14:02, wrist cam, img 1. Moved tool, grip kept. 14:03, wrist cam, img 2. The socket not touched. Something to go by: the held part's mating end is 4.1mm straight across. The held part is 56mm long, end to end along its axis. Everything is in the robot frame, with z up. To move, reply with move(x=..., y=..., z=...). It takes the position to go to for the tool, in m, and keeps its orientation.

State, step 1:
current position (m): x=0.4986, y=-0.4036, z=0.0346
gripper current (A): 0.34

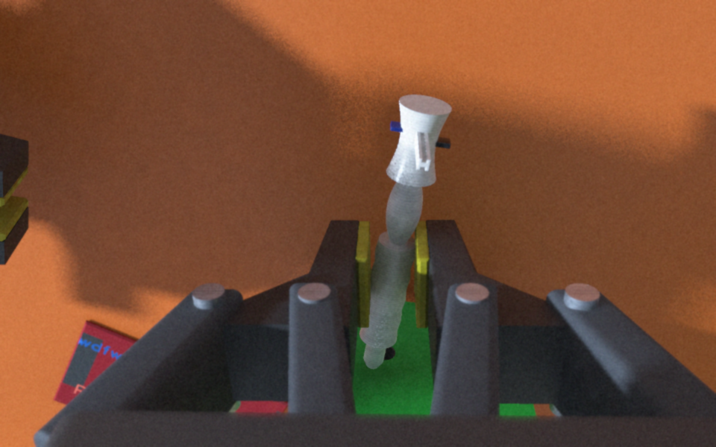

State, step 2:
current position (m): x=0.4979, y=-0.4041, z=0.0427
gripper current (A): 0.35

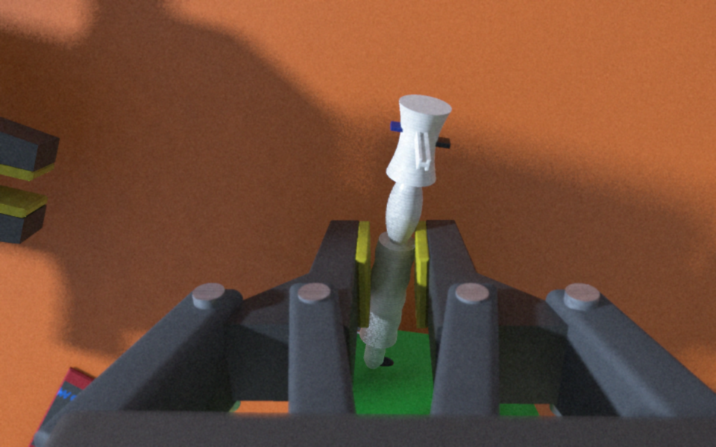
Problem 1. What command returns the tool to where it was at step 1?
move(x=0.4986, y=-0.4036, z=0.0346)
